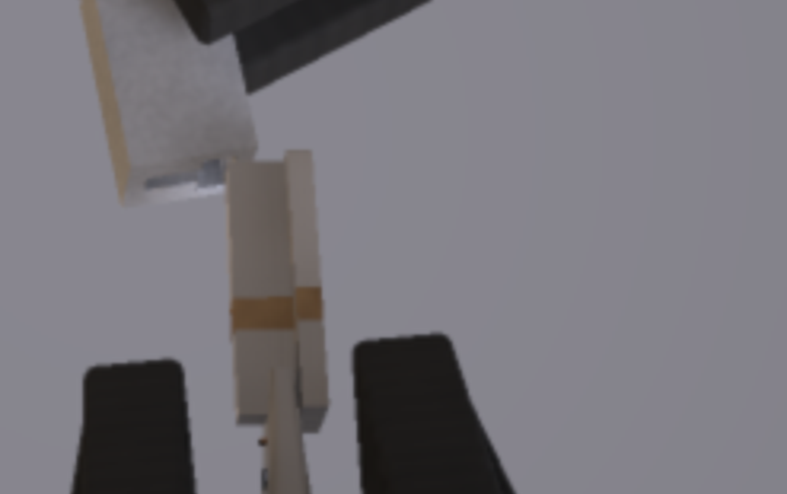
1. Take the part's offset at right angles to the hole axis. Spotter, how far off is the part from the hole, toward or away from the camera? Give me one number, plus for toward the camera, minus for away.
+4.6 mm

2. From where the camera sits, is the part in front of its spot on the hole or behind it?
in front

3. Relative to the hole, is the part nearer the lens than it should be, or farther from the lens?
Nearer

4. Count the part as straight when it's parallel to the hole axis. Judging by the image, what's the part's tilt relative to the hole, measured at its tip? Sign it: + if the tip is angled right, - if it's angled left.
9.1°

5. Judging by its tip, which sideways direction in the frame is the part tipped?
Right

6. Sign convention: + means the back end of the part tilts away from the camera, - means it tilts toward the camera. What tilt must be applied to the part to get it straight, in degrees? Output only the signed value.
+6.8

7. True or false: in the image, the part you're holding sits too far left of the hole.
False
